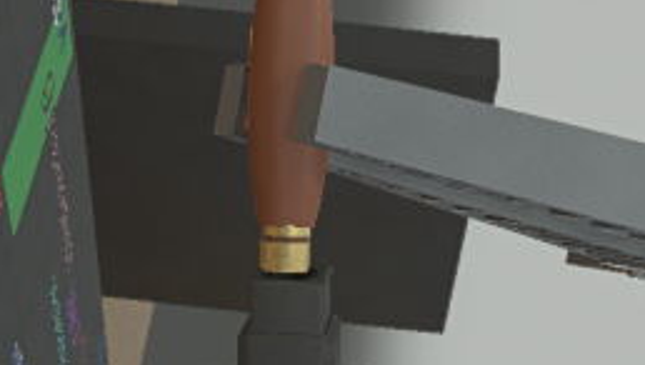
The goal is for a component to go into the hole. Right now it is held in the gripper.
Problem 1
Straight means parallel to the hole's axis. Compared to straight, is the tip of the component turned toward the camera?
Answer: Yes
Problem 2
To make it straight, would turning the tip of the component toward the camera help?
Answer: No
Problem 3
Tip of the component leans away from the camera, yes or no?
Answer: No
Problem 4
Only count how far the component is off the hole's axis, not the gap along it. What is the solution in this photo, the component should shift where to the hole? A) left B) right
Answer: B
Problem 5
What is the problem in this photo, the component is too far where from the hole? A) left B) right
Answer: A
